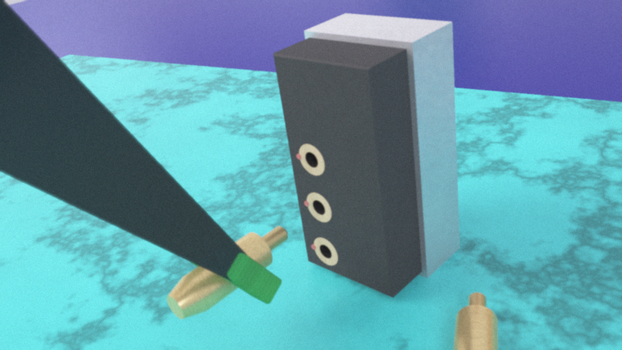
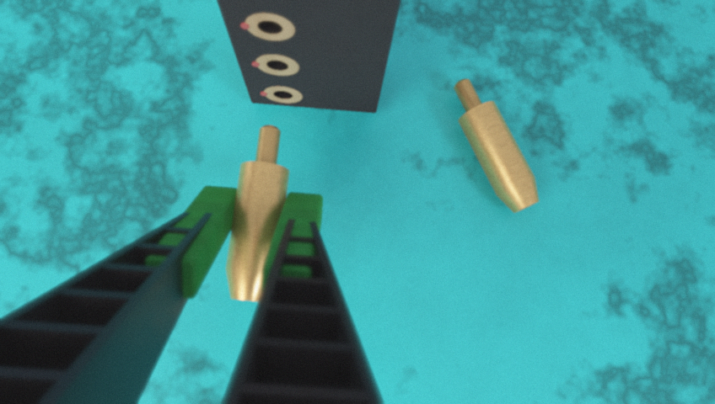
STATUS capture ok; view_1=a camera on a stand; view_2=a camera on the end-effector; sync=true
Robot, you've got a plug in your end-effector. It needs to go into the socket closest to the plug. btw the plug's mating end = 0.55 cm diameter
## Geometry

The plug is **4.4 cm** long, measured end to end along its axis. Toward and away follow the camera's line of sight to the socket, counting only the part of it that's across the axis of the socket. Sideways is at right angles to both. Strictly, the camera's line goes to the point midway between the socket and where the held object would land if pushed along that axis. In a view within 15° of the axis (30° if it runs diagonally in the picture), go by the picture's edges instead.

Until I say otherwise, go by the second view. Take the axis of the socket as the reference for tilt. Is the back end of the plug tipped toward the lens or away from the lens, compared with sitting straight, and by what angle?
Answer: Away from the lens, 1.8°
